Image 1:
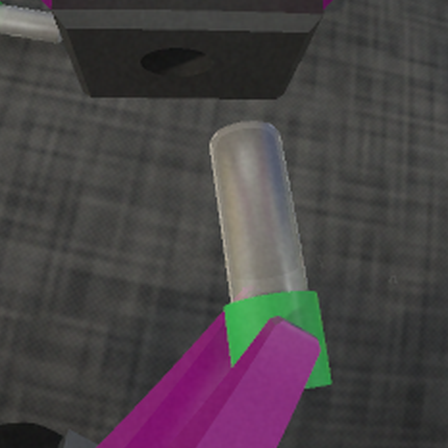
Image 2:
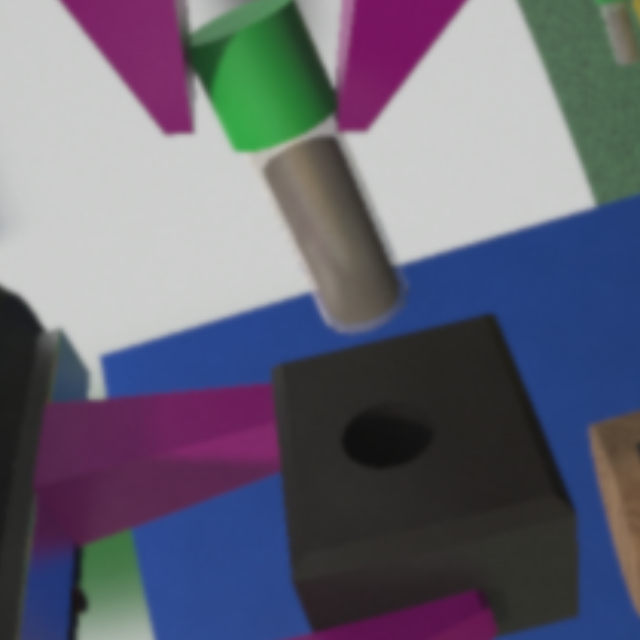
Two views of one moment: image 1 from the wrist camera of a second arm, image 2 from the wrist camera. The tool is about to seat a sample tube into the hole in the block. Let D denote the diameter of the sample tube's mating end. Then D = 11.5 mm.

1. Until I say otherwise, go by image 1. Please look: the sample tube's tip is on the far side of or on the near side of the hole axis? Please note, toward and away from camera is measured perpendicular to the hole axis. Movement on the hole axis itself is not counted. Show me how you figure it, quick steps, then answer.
Image 1: tip at (244,135), hole at (176,63)
Image 2: tip at (369,308), hole at (387,434)
Let g be the gap along the axis, d the offset away from image 1's camera, and s the offset to the right in image 1
s ≈ 10.9 mm
In image 1 it looks 11.6 mm out along the axis: 0.92 g + 0.39 d - 0.02 s = 11.6
In image 2 it looks 1.5 mm across the axis (right is positive): 1.0 d - 0.06 s = 1.5
Solving: g = 11.9 mm, d = 2.2 mm
Answer: far side
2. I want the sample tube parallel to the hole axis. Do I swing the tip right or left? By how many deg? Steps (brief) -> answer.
Tip at (244,135)
20 mm back along its center line: (263,254)
If it were straight, that would be at (246,259)
The difference has a component of 15.8 px right
At about 6.55 px/mm, that's 15.8 / 6.55 = 2.4 mm
Its tail end leans asin(2.4 / 20) = 7° that way, so its tip points left
Answer: 7° right
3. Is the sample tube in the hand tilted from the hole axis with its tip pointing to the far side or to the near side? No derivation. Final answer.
far side
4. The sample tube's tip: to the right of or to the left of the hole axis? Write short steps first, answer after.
Tip at (244,135), hole at (176,63)
Gap along the axis ≈ 12.0 mm
Pushed straight in, it lands at (242,67)
Its miss has a component of 65.4 px right
Scale that way ≈ 6.0 px/mm
Offset = 65.4 / 6.0 = 10.9 mm
Answer: right
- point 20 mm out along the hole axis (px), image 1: (175,181)
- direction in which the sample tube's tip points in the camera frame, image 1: [-0.11, -0.89, 0.45]
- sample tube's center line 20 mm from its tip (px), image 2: (309,175)
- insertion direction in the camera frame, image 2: [0.24, 0.77, 0.59]
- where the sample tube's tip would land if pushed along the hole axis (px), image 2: (385,377)
